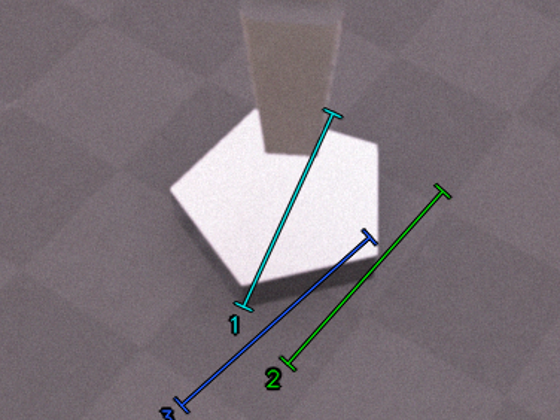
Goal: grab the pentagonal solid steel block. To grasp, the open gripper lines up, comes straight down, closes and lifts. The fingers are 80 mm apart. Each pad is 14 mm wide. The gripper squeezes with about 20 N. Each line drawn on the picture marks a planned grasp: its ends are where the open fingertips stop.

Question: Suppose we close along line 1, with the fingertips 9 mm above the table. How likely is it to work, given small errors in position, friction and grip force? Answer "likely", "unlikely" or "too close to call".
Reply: likely
